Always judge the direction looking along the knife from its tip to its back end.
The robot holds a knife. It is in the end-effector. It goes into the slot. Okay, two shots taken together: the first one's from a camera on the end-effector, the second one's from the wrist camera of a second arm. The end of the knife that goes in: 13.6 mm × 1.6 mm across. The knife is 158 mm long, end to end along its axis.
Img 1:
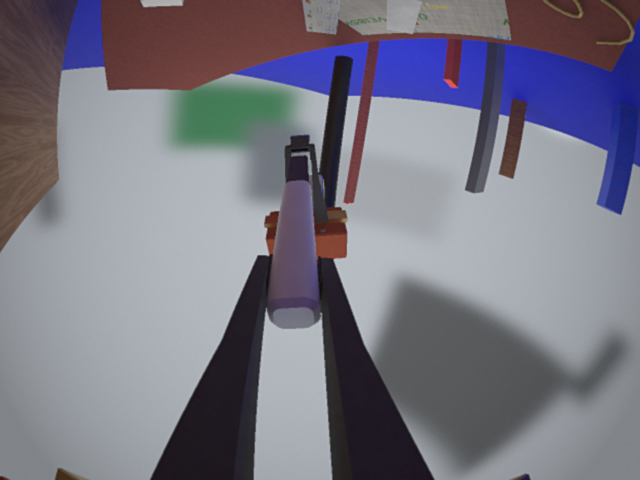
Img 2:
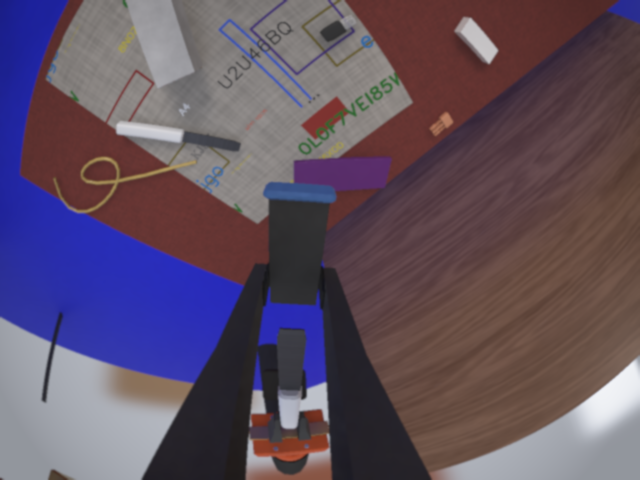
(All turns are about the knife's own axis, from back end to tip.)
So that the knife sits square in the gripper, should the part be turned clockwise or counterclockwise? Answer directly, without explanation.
Counterclockwise

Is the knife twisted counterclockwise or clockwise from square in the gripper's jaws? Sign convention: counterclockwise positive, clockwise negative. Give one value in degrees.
-7
